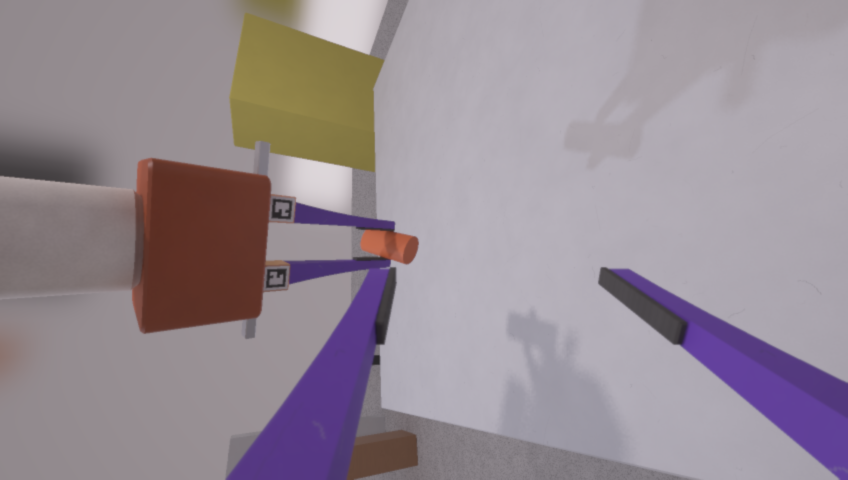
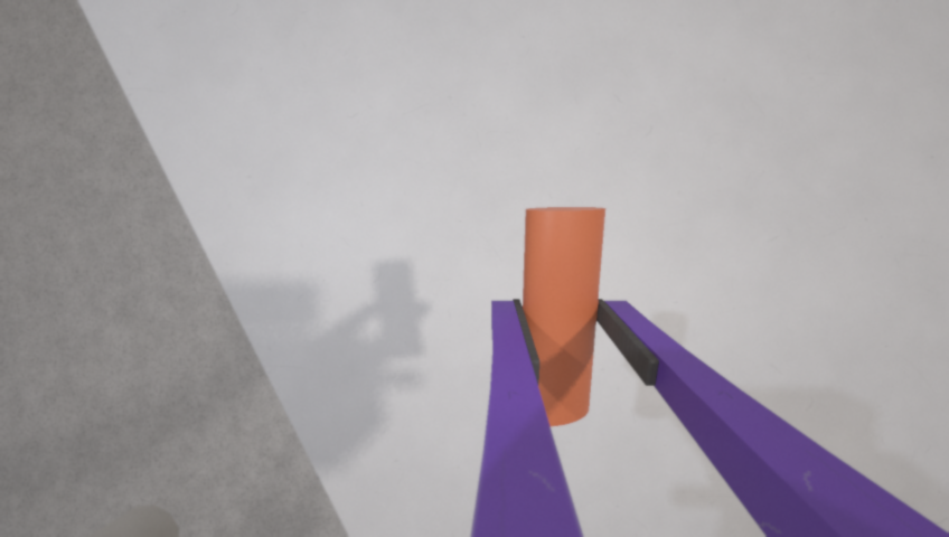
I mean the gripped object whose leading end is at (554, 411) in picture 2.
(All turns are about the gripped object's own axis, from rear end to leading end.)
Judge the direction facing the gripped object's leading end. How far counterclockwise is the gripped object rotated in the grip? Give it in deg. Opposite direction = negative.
-18
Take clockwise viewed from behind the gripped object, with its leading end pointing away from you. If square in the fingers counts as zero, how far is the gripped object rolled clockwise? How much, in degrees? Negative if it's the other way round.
-18
